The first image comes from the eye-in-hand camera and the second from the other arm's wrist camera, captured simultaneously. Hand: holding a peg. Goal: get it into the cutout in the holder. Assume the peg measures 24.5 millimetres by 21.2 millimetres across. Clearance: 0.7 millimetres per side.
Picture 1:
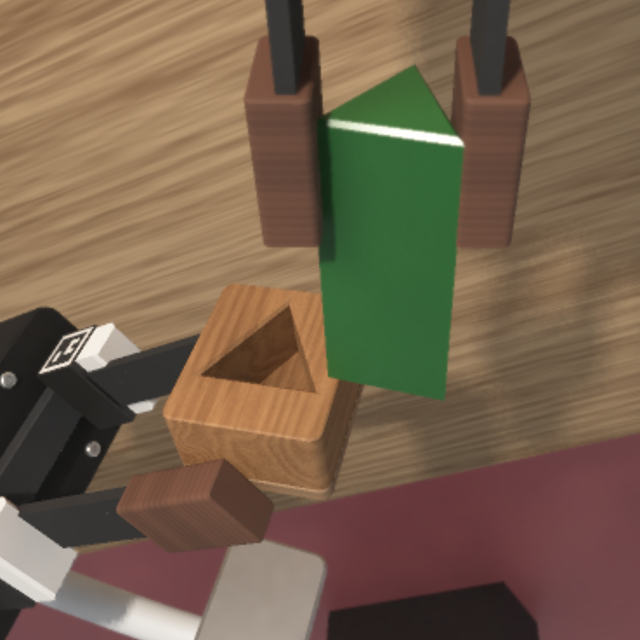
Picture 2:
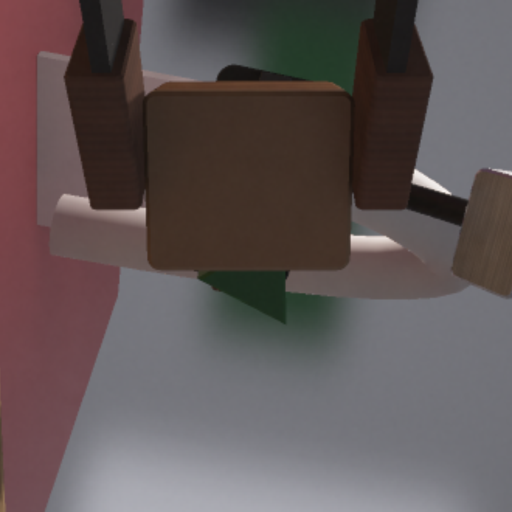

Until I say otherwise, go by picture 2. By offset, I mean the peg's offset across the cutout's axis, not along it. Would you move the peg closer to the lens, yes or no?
Yes
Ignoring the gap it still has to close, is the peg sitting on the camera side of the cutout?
No
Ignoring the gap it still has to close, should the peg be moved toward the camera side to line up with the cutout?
Yes
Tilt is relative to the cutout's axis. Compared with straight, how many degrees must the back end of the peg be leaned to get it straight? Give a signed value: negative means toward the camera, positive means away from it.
-3.2°
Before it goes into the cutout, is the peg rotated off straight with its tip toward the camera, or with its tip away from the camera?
It's rotated with its tip toward the camera.
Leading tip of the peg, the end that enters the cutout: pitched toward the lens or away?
Toward the lens
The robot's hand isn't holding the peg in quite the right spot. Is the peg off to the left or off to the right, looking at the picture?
It's off to the right.
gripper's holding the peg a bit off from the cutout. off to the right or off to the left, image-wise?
to the right
